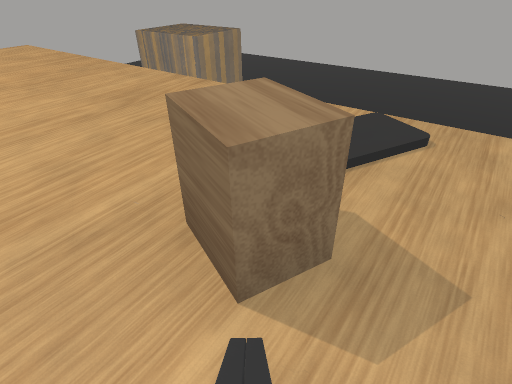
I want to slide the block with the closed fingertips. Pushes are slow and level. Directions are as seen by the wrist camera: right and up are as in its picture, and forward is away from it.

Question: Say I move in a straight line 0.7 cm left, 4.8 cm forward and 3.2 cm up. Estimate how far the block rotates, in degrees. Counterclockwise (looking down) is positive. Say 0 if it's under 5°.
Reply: -8

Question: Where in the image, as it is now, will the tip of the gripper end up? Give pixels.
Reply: (235, 256)

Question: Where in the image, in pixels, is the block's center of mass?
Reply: (252, 180)

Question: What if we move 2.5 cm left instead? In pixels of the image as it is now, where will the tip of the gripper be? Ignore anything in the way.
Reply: (178, 370)

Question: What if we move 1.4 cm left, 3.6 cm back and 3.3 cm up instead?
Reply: (188, 317)

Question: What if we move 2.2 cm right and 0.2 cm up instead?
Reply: (306, 365)

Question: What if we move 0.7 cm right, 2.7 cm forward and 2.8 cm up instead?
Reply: (263, 274)

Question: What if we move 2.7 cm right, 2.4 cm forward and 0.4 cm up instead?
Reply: (309, 332)
